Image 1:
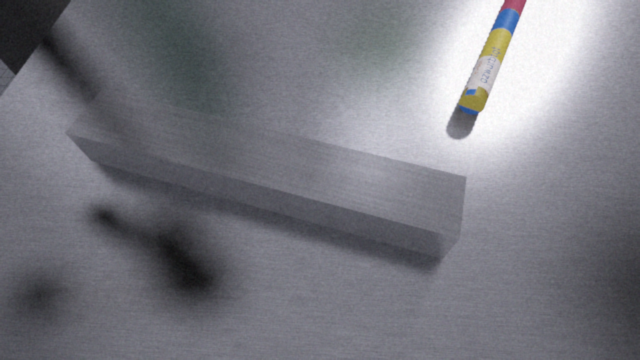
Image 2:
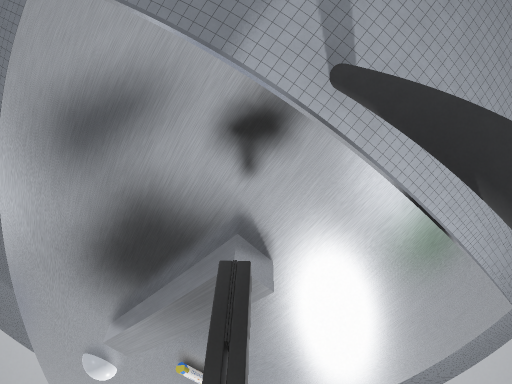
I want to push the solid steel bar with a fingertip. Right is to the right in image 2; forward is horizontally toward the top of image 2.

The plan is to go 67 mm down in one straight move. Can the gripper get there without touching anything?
No
